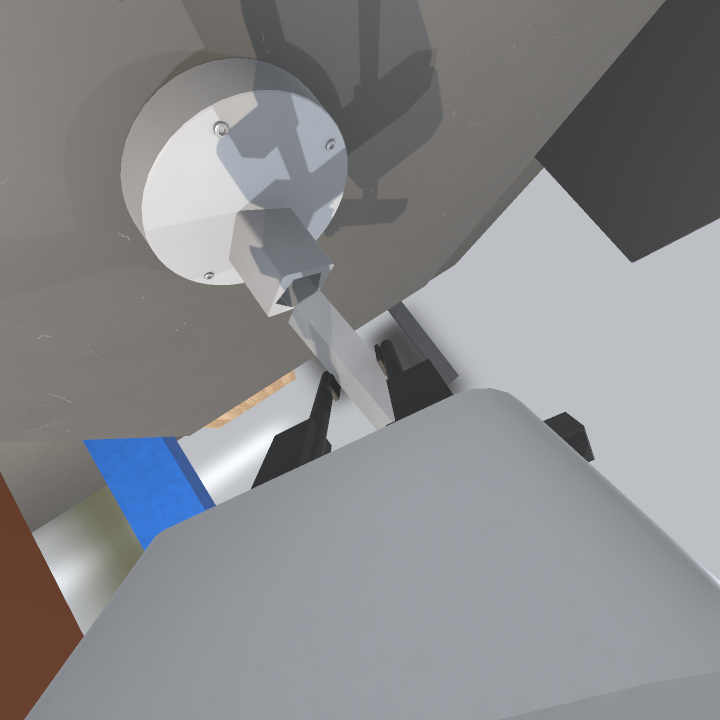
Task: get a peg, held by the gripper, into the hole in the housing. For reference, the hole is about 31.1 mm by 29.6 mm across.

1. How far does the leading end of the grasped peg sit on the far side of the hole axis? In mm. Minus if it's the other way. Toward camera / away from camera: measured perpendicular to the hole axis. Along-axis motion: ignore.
0.8
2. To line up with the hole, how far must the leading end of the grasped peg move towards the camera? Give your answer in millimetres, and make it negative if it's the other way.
0.8
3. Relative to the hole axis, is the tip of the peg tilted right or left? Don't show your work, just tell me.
Left
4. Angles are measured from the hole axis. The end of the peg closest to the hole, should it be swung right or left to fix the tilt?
It should be swung right.
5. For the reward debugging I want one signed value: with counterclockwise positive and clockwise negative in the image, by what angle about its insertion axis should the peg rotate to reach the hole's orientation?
-20°
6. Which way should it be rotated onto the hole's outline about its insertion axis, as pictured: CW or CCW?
CW
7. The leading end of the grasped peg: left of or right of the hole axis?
Left
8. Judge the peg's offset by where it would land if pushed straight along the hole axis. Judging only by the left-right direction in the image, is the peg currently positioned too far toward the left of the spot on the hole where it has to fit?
Yes
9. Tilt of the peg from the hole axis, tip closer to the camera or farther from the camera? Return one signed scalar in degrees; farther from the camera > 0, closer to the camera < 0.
-1
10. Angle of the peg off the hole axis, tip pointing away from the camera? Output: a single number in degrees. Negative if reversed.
-1
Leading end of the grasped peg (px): (305, 306)
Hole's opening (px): (300, 291)
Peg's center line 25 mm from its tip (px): (333, 338)
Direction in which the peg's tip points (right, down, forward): [-0.64, -0.76, 0.10]
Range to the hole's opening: 16.5 cm
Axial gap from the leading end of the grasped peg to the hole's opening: 8.9 mm
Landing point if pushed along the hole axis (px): (297, 293)
